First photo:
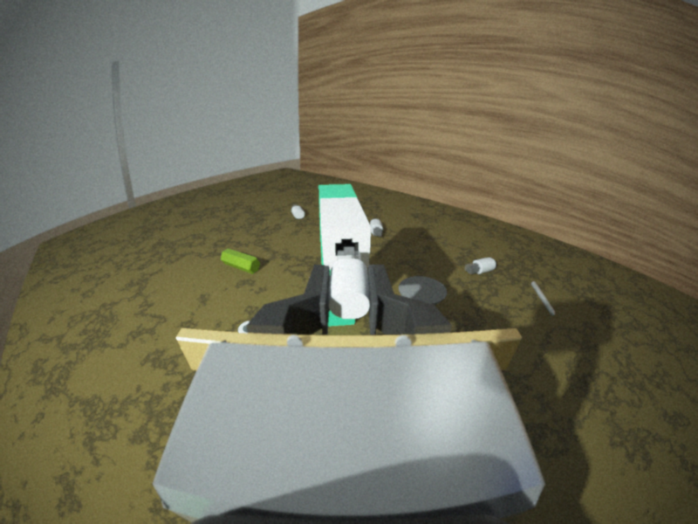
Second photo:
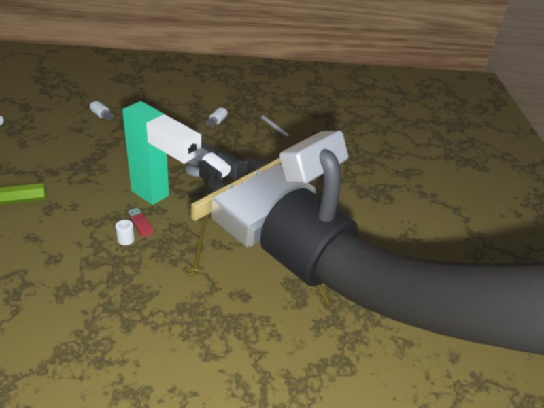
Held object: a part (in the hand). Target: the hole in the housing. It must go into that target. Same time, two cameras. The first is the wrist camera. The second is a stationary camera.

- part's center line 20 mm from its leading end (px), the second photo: (211, 161)
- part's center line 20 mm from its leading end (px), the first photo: (349, 277)
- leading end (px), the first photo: (348, 256)
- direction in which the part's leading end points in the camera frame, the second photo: [-0.70, -0.52, 0.49]
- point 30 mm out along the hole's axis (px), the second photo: (213, 160)
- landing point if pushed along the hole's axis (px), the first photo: (347, 248)
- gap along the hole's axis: 8.9 mm
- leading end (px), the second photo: (198, 152)
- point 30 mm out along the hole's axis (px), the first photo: (353, 277)
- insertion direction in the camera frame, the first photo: [-0.11, -0.48, 0.87]

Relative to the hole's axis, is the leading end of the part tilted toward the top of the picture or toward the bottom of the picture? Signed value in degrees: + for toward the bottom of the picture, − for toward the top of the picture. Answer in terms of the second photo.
-5.6

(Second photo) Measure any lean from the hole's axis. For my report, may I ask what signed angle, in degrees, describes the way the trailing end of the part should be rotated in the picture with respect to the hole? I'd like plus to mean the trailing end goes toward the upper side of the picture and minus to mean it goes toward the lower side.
+5.6°

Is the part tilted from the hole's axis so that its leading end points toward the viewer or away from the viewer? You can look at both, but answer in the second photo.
away
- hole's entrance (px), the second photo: (192, 148)
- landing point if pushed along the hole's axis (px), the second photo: (192, 148)
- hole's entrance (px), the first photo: (346, 248)

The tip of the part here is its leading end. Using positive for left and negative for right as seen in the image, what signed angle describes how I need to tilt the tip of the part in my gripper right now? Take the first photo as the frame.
6.6°
